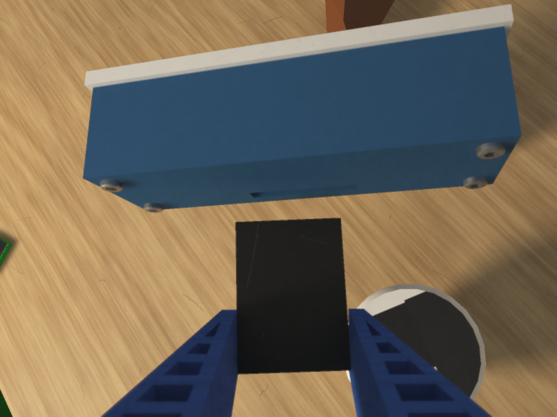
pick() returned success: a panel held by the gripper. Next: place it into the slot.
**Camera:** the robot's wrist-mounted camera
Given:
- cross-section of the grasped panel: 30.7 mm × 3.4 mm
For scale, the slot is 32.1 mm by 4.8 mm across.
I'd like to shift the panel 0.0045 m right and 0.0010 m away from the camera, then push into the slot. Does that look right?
No. Roll the panel 12 degrees counterclockwise, as seen from its rear end. Then make that move, and push it straight in.

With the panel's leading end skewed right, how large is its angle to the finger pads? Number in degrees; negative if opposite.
-2
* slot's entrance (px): x=302, y=191
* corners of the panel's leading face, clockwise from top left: x=235, y=221, x=340, y=217, x=339, y=220, x=236, y=224
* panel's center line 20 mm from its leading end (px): x=290, y=289
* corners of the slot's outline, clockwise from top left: x=249, y=193, x=356, y=184, x=357, y=189, x=254, y=197
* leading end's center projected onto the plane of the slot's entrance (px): x=287, y=190
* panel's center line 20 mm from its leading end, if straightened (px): x=288, y=289
